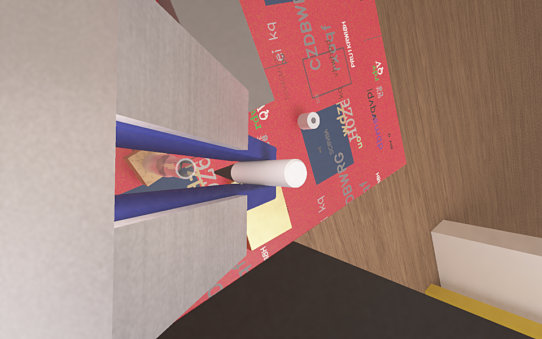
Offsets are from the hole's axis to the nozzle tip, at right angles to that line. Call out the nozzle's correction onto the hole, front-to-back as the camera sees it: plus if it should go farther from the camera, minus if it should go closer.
-3 mm

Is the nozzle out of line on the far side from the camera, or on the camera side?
On the far side from the camera, 3 mm.

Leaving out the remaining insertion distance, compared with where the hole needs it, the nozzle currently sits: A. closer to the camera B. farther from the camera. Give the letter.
B

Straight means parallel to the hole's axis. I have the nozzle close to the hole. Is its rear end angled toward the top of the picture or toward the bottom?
Top
